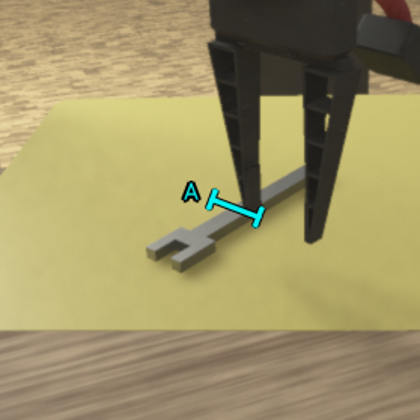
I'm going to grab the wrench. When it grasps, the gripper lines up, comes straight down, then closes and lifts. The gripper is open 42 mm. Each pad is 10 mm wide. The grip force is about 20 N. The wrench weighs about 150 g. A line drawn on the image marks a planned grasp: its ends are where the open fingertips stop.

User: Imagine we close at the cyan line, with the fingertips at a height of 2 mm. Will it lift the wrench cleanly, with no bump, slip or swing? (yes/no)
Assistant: yes
